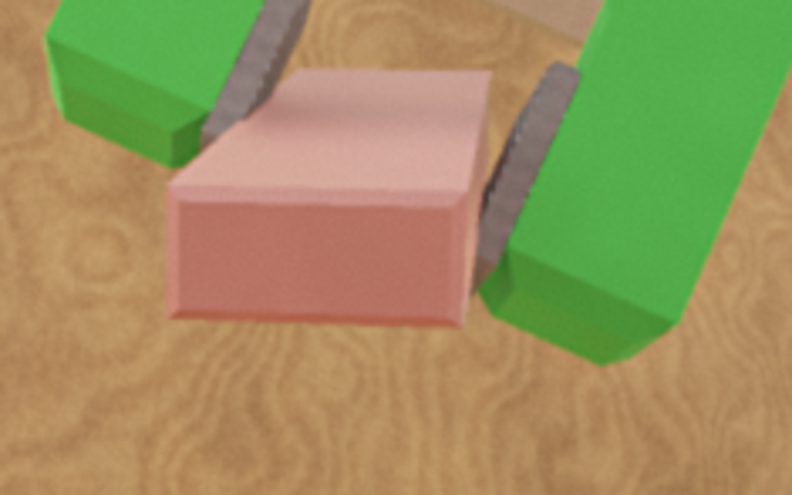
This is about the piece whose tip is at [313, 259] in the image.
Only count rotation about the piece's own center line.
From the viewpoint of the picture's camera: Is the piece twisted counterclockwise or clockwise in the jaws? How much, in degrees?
counterclockwise, 23.5 degrees

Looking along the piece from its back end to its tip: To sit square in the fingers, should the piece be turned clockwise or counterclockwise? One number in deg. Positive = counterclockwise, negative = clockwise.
23.5

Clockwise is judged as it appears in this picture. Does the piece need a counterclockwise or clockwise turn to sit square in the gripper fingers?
clockwise
